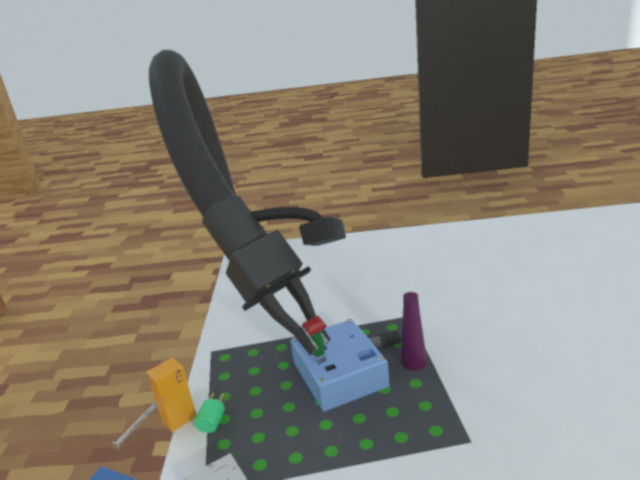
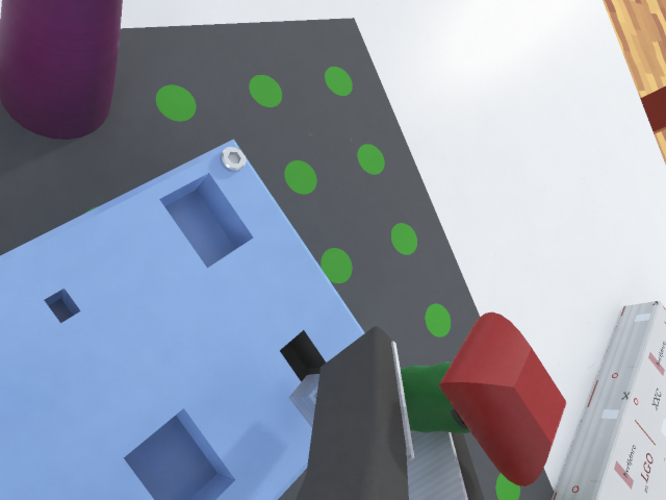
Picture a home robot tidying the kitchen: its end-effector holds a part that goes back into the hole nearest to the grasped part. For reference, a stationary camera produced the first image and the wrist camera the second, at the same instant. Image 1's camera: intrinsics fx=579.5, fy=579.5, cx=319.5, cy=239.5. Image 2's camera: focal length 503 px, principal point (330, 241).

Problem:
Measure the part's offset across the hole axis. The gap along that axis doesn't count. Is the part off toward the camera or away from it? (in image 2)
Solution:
toward
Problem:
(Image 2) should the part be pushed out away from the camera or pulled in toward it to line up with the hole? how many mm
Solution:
pushed out away from the camera, 2.6 mm
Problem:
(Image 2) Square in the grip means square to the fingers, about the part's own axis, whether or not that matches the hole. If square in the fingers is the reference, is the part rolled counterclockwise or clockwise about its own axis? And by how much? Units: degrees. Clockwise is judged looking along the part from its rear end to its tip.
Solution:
Clockwise, 12°
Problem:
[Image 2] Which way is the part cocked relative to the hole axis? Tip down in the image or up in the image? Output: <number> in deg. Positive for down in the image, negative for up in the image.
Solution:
1
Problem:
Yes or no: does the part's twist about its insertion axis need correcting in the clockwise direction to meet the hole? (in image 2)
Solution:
Yes
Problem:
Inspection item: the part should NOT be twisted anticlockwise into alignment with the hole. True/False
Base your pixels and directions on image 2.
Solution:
True
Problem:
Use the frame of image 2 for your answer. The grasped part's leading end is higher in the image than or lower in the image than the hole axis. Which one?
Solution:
Lower
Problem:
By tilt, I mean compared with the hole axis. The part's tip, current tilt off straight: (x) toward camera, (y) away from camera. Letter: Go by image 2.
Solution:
x
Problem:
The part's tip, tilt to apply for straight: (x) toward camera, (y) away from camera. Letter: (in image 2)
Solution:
y
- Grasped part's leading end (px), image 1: (320, 360)
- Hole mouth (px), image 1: (330, 367)
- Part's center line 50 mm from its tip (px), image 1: (314, 329)
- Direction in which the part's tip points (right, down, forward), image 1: [0.13, 0.80, 0.58]
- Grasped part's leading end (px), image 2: (309, 402)
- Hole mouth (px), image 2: (304, 358)
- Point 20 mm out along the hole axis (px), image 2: (343, 353)
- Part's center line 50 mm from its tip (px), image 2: (476, 396)
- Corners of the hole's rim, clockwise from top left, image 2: (279, 350), (303, 329), (329, 366), (305, 388)
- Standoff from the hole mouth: 0.0065 m
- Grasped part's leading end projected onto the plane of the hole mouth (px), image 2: (297, 402)
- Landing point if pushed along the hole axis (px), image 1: (321, 365)
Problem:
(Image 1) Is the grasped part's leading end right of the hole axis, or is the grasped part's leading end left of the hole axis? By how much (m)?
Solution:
Left, 0.0095 m
